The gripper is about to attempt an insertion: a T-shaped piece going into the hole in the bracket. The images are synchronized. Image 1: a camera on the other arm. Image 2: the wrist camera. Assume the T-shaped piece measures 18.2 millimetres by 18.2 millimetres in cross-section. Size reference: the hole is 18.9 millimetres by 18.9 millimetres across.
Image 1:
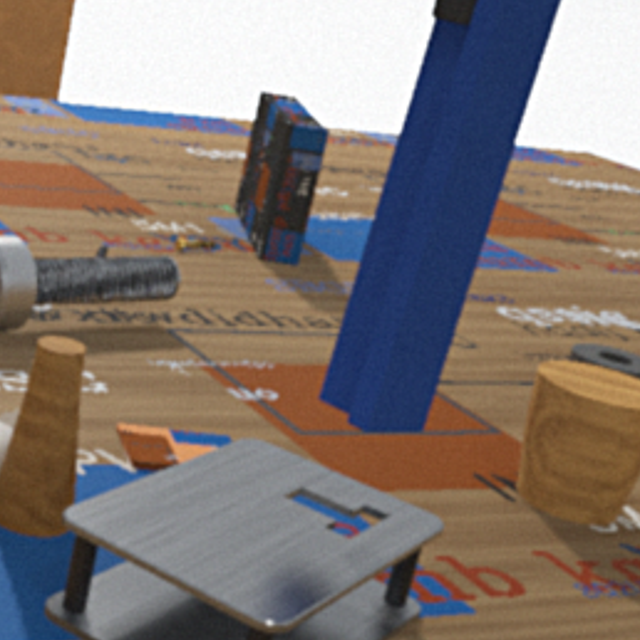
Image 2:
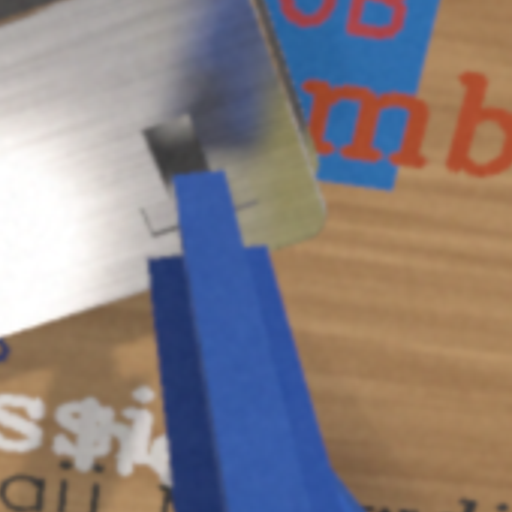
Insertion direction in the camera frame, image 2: [-0.06, -0.56, 0.82]
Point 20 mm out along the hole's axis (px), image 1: (352, 423)
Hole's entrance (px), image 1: (330, 509)
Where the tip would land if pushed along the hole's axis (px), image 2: (205, 166)
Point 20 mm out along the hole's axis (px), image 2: (182, 231)
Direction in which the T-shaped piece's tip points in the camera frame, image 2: [-0.16, -0.54, 0.83]
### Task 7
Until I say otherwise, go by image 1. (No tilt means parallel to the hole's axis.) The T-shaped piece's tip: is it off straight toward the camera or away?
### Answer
Toward, by 5°.
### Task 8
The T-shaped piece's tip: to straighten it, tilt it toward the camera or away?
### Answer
Away, by 5°.
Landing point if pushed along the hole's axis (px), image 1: (338, 505)
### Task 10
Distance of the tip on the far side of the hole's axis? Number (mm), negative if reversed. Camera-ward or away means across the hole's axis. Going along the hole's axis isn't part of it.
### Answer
+3
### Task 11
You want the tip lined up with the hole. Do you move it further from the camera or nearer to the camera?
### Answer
Nearer
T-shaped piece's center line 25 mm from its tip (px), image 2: (221, 312)
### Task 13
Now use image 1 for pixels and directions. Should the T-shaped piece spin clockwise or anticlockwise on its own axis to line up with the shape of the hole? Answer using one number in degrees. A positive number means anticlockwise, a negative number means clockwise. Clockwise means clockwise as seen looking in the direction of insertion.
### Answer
+15
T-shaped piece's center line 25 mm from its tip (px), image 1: (396, 304)
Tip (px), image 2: (204, 227)
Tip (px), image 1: (361, 416)
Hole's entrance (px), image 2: (185, 173)
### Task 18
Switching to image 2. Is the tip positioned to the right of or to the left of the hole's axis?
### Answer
Right
